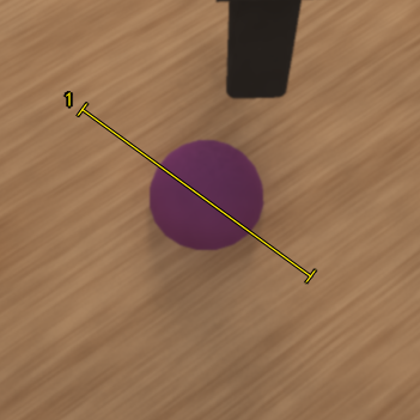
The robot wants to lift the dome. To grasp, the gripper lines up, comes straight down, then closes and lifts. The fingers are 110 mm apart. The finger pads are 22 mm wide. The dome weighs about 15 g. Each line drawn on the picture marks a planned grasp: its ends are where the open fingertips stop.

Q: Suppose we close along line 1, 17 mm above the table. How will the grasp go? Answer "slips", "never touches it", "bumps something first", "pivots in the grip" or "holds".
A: slips
